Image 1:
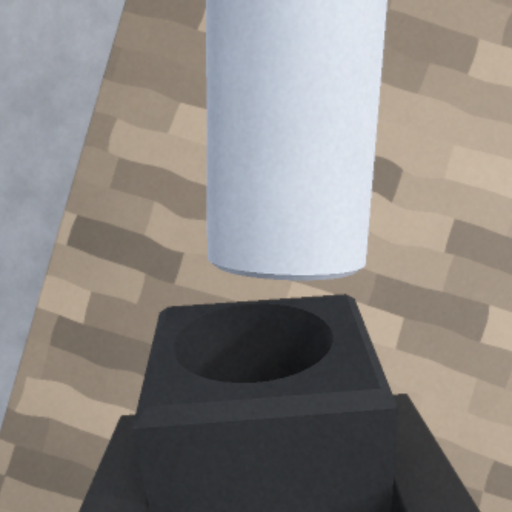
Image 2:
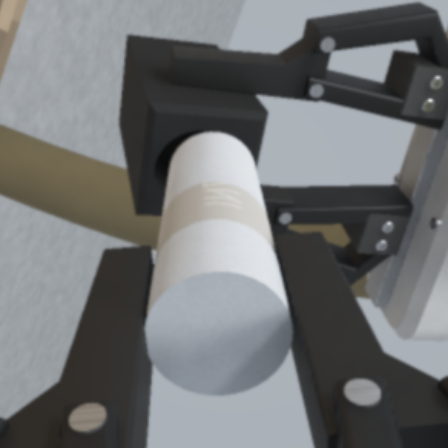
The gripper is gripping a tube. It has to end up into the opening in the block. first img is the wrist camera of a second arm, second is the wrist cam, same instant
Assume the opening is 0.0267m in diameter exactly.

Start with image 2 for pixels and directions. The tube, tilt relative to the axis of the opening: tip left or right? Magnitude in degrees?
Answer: Right, 8 degrees

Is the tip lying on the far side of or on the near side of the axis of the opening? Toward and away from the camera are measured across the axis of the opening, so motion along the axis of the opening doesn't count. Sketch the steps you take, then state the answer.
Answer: Image 2: tip at [212, 172], opening at [197, 170]
Image 1: tip at [286, 266], opening at [253, 339]
Let g be the gap along the axis, d the offset away from image 2's camera, and s the offset to the right in image 2
s ≈ 3.9 mm
In image 2 it looks 2.0 mm out along the axis: 0.48 g + 0.88 d - 0.02 s = 2.0
In image 1 it looks 10.8 mm out along the axis: 0.87 g - 0.23 d - 0.43 s = 10.8
Solving: g = 13.1 mm, d = -4.8 mm
So: Near side

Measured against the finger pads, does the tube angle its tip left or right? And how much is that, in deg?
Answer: Right, 1 degree

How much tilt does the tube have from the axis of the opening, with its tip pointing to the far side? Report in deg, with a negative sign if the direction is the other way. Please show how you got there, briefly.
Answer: Tip at [212, 172]
50 mm back along its center line: [215, 254]
If it were straight, that would be at [259, 277]
The difference has a component of 34.2 px to the near side
At about 3.73 px/mm, that's 34.2 / 3.73 = 9.2 mm
Its tail end leans asin(9.2 / 50) = 11° that way, so its tip points to the far side
So: 11
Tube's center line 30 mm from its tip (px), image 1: [294, 50]
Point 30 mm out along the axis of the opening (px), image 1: [237, 153]
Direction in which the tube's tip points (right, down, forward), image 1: [-0.04, 0.94, 0.33]
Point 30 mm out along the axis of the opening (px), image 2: [218, 221]
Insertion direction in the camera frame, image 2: [-0.23, -0.48, 0.85]
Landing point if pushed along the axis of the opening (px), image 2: [203, 153]
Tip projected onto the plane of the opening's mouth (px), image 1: [289, 339]
